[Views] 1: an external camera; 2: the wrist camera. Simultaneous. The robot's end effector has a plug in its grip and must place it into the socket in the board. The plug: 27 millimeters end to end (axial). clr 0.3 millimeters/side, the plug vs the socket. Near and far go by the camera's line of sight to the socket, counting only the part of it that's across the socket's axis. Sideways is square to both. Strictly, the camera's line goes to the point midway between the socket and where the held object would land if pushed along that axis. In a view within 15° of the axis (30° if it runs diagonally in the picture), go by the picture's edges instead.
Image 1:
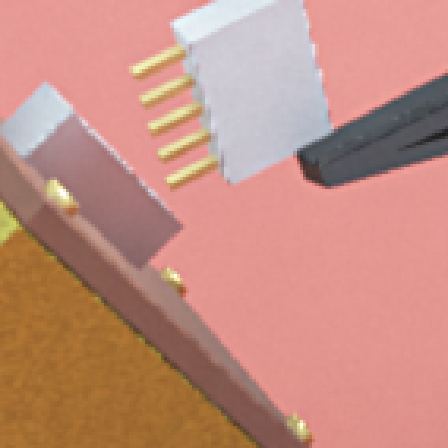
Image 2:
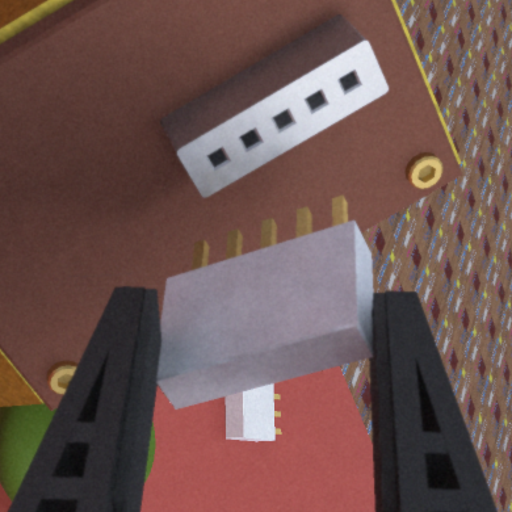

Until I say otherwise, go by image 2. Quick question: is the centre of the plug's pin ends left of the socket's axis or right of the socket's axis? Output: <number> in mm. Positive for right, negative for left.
-9.2
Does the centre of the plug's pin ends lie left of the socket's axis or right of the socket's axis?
Left
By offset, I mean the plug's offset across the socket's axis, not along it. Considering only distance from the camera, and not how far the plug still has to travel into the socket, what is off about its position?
It is too far from the camera
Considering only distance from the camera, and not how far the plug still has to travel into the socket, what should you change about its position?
Move it closer to the camera
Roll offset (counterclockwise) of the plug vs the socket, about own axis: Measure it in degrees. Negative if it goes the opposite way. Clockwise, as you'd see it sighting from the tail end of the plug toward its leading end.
0
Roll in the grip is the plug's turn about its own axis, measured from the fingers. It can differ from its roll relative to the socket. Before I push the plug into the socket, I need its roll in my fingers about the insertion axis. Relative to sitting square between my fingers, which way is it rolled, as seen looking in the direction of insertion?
Counterclockwise
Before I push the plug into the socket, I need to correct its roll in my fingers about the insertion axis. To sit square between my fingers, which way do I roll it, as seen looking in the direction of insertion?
Clockwise
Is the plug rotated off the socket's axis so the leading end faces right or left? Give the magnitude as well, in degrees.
Right, 21°
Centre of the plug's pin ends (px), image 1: (151, 131)
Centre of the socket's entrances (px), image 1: (117, 156)
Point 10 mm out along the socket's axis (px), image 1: (167, 107)
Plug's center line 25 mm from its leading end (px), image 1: (296, 59)
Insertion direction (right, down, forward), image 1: [-0.73, 0.68, 0.10]
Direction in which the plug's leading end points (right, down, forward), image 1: [-0.85, 0.49, -0.19]
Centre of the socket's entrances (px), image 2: (283, 120)
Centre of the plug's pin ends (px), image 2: (269, 223)
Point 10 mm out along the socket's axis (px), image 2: (308, 154)
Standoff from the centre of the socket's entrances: 5.9 mm
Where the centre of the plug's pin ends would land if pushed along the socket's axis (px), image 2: (256, 201)
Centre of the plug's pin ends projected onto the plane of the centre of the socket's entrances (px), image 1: (123, 159)
